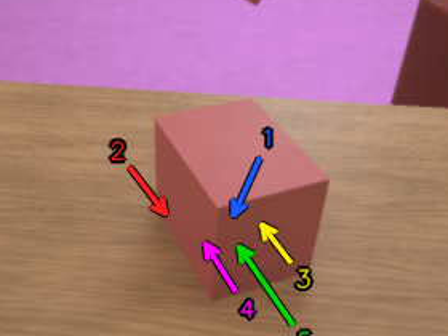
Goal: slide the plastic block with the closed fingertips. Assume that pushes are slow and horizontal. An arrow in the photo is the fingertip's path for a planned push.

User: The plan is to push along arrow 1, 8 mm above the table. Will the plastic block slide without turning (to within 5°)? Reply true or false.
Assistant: false
